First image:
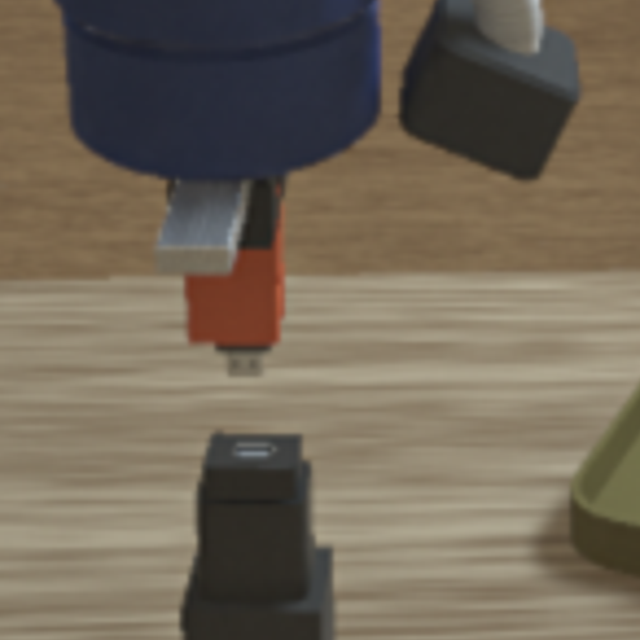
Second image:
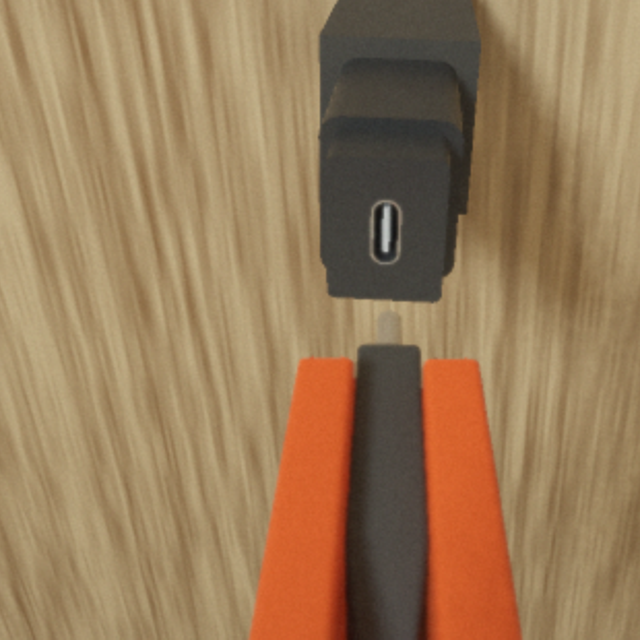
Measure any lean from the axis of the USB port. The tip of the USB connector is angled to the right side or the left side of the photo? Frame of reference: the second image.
It is angled to the left side.
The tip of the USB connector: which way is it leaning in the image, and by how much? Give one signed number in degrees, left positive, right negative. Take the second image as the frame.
3°
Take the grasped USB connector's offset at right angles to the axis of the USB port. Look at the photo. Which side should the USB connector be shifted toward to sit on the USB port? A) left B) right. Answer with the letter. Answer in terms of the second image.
A
